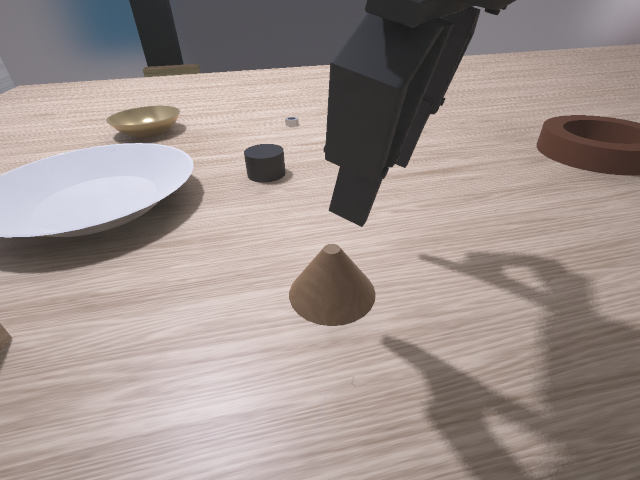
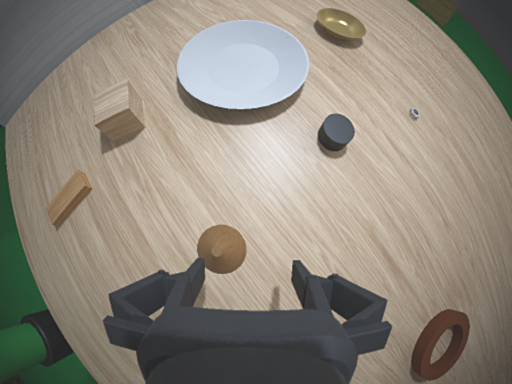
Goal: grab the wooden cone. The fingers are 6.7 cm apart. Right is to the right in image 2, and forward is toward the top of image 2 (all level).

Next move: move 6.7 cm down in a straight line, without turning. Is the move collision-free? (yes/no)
no
